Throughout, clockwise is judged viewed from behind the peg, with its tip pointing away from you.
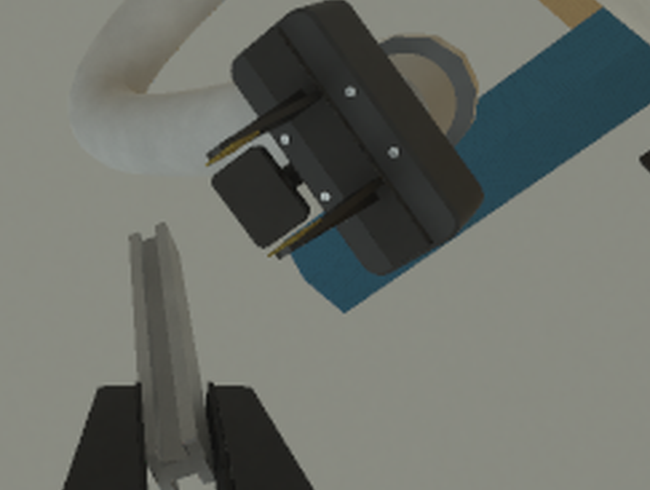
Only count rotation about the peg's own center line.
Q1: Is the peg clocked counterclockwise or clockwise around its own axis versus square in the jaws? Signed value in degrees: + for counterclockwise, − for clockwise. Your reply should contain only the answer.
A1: +24
